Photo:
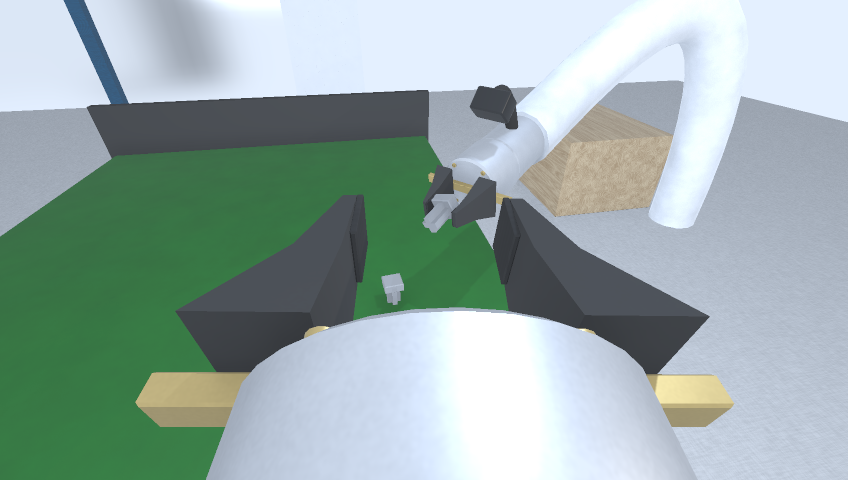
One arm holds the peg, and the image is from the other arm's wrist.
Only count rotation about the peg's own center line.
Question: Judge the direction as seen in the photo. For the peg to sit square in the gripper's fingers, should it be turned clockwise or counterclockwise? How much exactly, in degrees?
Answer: clockwise, 20°
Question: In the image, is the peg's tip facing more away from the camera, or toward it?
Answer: toward
